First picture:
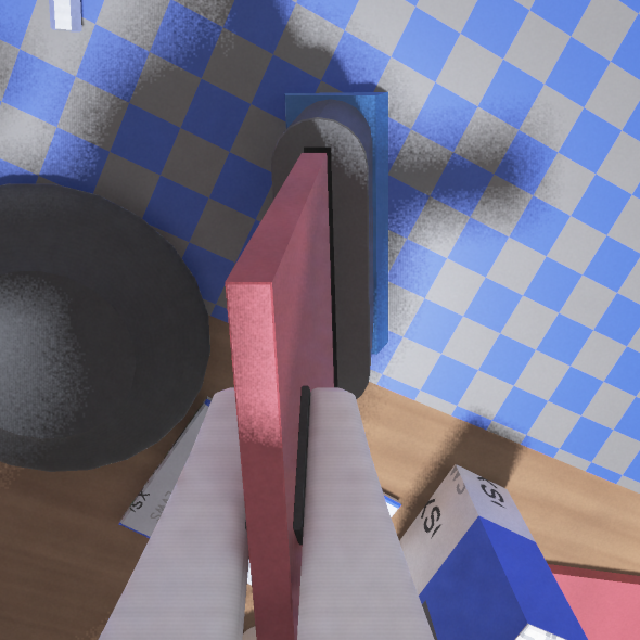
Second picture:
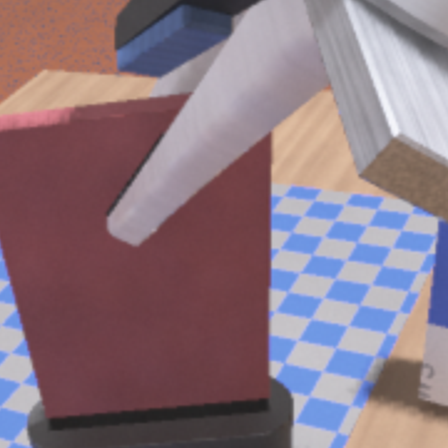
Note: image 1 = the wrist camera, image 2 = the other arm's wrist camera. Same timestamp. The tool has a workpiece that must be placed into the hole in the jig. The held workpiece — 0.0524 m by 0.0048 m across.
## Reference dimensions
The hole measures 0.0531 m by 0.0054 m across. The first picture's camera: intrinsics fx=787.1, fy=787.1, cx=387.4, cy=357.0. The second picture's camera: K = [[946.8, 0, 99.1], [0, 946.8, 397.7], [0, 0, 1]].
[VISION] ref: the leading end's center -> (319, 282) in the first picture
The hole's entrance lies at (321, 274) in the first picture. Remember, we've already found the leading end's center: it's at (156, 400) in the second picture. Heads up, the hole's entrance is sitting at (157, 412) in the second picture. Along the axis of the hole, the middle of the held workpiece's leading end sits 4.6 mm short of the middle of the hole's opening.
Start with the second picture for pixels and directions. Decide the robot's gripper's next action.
It's lined up and straight, so push it straight in.
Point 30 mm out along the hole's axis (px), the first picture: (307, 327)
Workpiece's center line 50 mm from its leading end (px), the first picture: (292, 389)
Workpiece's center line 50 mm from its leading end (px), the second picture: (135, 236)
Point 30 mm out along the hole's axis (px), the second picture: (146, 324)
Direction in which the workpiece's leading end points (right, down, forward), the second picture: [0.13, 0.65, 0.75]
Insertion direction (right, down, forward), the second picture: [0.13, 0.64, 0.75]
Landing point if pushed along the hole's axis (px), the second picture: (157, 413)
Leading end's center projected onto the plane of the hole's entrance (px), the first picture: (321, 275)
